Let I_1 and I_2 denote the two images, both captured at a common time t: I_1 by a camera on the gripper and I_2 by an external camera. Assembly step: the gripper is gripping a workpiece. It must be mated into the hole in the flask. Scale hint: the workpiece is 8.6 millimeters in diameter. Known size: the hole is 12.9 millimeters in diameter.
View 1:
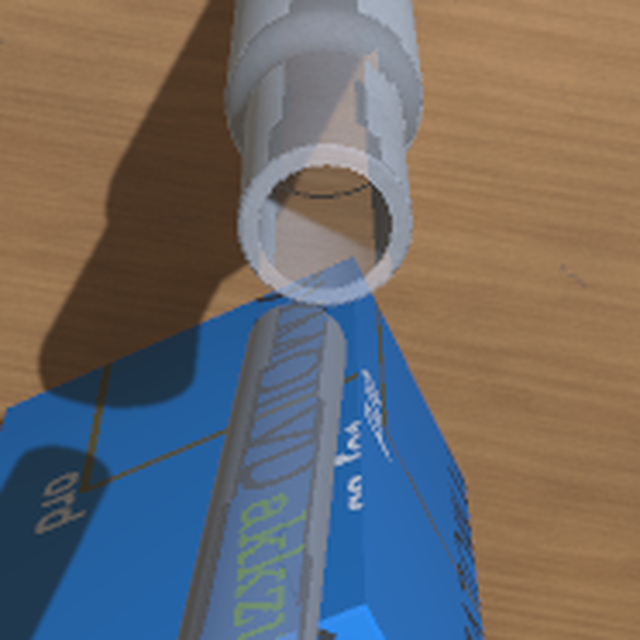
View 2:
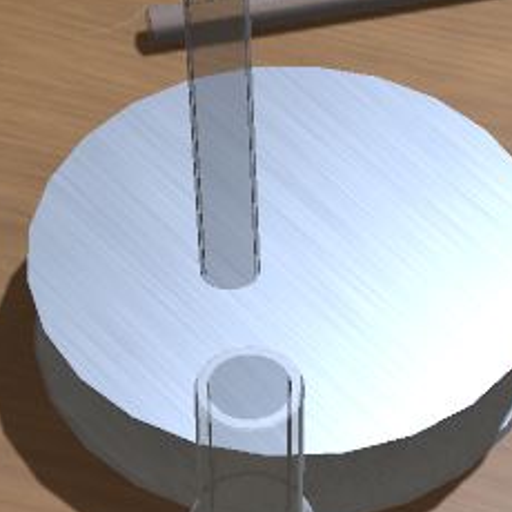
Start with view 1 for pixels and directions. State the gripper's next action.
Swing the workpiece's rear end 2° right and 7° farther from the camera, pivoting on its tip. Move the workpiece 2.5 mm right. Then push it straight in.
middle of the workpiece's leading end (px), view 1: [296, 350]
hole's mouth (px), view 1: [324, 227]
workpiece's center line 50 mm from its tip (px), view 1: [259, 570]
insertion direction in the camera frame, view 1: [0.10, -0.45, 0.89]
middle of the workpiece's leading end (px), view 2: [230, 270]
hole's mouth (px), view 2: [249, 386]
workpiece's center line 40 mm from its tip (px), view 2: [218, 47]
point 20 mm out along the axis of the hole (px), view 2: [248, 301]
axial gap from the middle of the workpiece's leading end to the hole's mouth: 27.6 mm
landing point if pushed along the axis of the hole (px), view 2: [232, 389]
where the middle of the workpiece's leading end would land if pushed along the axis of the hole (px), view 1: [298, 235]
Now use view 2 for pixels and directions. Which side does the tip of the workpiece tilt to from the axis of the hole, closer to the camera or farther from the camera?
closer
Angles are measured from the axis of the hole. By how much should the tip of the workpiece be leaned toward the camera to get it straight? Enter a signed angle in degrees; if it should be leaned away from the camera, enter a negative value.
-7°
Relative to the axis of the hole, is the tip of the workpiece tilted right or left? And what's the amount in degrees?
right, 1°
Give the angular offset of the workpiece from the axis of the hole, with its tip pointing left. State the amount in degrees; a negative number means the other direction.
-1
